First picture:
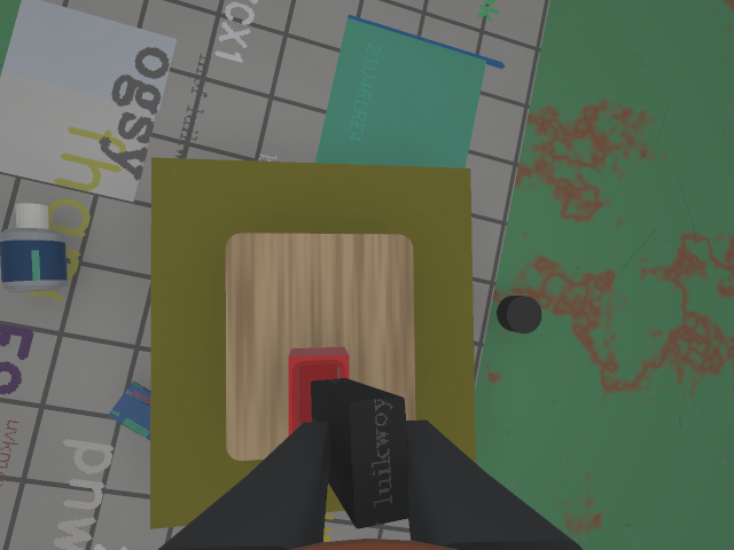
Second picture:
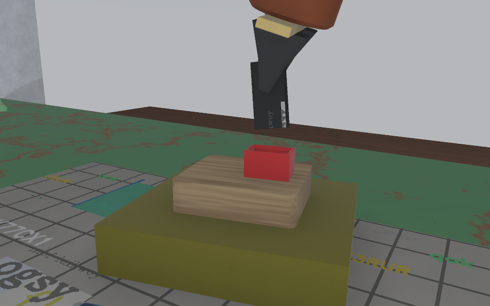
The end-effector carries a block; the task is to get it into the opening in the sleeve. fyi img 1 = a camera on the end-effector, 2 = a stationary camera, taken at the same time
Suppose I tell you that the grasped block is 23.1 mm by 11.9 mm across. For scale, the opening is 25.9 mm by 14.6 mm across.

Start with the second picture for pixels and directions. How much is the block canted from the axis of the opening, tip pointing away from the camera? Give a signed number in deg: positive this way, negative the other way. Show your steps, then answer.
If it were straight, the block would be seen about 79° from end-on
It's seen about 90° from end-on
Its back end leans 90 - 79 = 11° farther from the camera, so its tip points closer to the camera
So: -11

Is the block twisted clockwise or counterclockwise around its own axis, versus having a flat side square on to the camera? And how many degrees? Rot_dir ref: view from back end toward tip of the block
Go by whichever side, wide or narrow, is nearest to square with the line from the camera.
clockwise, 13°
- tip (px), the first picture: (330, 417)
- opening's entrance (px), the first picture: (319, 403)
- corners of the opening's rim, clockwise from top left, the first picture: (297, 366), (340, 365), (340, 439), (298, 442)
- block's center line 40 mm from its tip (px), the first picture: (370, 451)
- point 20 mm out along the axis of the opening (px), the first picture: (320, 423)
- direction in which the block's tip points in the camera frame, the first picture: [-0.30, 0.17, 0.94]
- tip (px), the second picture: (272, 128)
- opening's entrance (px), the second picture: (270, 149)
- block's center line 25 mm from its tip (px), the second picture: (270, 93)
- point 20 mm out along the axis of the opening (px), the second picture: (271, 121)
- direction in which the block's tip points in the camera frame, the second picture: [0.07, 1.00, 0.06]
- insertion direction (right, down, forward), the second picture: [-0.02, 0.97, 0.25]
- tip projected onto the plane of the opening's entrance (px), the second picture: (271, 148)
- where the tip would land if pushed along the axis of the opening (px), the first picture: (328, 403)
